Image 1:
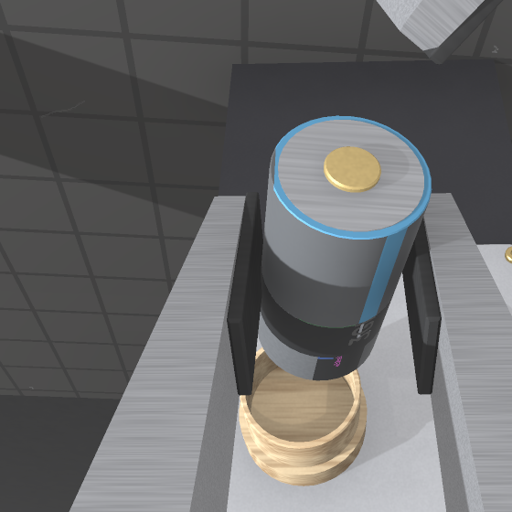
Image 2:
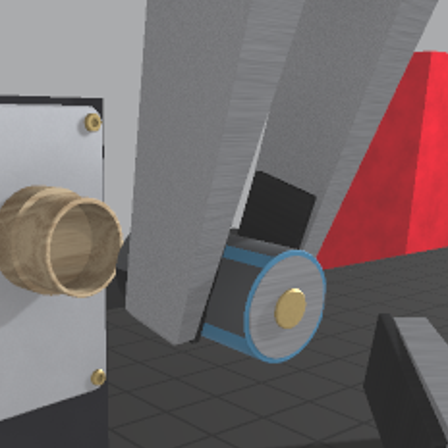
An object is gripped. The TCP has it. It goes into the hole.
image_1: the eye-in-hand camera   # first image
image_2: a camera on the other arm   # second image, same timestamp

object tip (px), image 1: [316, 325]
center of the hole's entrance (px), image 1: [300, 387]
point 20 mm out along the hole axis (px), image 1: [296, 354]
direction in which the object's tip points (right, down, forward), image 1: [-0.10, 0.59, 0.80]
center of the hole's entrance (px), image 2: [86, 248]
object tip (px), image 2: [154, 265]
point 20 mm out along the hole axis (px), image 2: [129, 257]
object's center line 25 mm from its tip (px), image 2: [213, 284]
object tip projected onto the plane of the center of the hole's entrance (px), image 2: [73, 248]
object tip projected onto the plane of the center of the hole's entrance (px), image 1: [320, 390]
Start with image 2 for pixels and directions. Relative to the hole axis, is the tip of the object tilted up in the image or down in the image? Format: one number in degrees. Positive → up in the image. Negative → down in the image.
+4
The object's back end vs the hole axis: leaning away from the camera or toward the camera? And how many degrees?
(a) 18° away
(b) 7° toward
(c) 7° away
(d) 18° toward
b
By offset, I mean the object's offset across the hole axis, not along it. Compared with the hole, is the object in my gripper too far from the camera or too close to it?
It's too close to the camera.
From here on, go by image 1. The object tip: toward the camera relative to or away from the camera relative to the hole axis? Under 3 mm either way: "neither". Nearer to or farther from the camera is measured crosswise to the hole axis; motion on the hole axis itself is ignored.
neither
